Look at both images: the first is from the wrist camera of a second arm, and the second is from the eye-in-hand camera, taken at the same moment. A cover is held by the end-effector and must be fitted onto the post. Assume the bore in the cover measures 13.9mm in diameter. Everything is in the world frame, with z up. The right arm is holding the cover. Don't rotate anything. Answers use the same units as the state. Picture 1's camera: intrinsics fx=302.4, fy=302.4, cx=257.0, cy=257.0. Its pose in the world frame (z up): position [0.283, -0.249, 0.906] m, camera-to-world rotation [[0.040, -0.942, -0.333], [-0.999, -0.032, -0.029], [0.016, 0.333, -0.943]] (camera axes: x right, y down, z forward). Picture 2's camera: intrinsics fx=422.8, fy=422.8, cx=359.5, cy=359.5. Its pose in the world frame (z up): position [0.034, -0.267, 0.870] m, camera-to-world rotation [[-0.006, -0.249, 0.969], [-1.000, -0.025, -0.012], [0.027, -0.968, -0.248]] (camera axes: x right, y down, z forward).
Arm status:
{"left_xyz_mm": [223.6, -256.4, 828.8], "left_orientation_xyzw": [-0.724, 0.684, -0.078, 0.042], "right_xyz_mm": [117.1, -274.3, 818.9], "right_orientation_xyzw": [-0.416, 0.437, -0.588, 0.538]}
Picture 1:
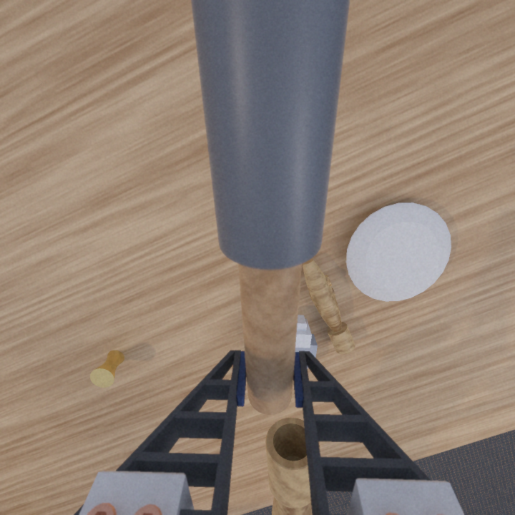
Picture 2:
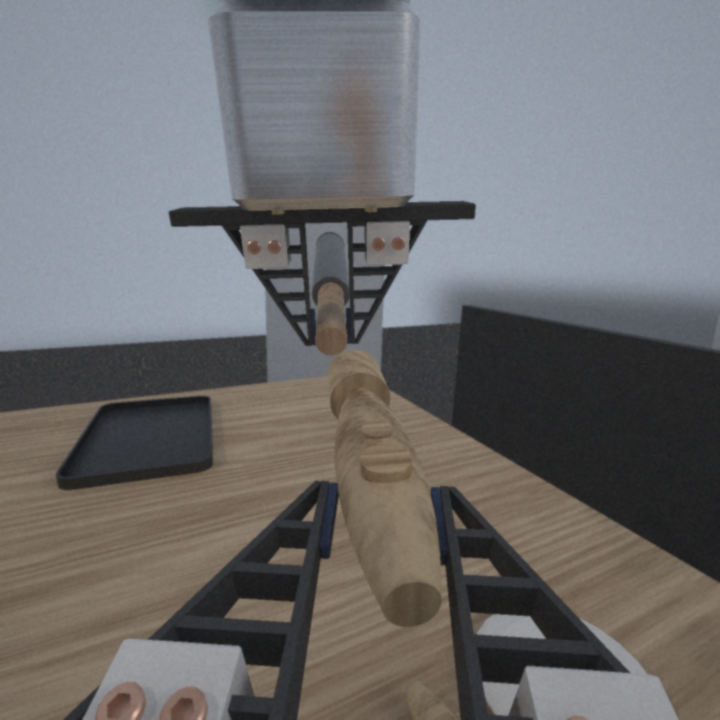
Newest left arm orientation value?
[-0.724, 0.684, -0.078, 0.042]
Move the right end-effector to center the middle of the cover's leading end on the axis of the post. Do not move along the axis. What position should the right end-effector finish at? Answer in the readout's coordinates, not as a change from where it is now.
[117.0, -266.3, 817.4]
